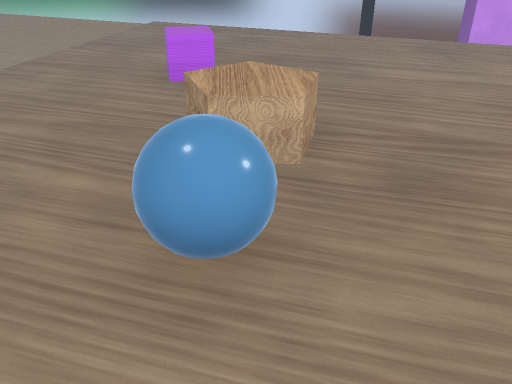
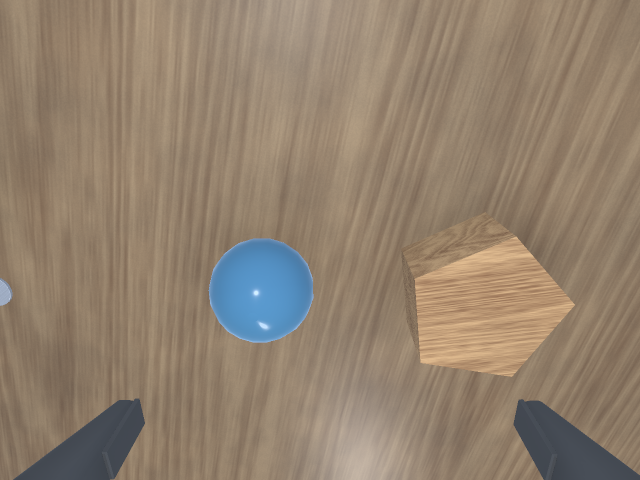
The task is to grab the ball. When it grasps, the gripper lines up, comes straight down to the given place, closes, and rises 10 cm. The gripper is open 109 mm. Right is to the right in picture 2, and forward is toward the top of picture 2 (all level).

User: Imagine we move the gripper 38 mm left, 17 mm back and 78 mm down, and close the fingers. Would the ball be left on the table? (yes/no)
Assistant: yes

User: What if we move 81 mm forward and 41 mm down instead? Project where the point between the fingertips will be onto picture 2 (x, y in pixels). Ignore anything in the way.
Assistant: (329, 113)
